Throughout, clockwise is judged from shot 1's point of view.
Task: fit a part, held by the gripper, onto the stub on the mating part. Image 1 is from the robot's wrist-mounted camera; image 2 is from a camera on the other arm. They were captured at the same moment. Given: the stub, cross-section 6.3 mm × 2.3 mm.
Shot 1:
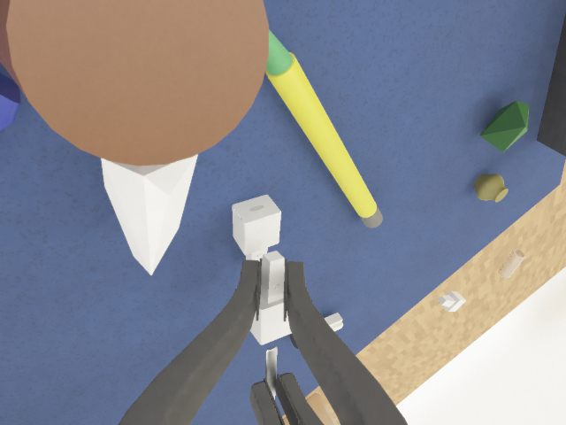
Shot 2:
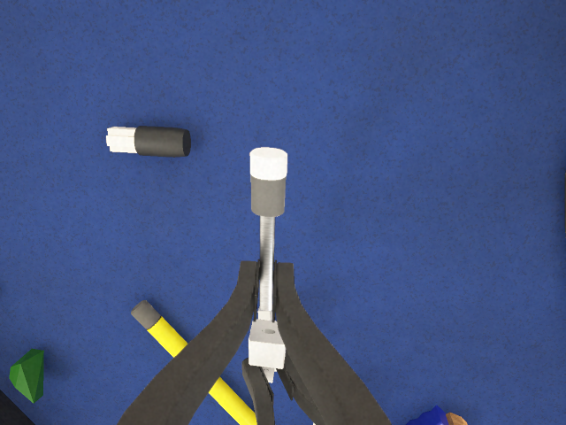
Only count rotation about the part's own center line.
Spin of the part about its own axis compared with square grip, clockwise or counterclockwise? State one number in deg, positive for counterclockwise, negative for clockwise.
31

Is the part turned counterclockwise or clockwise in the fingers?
Counterclockwise
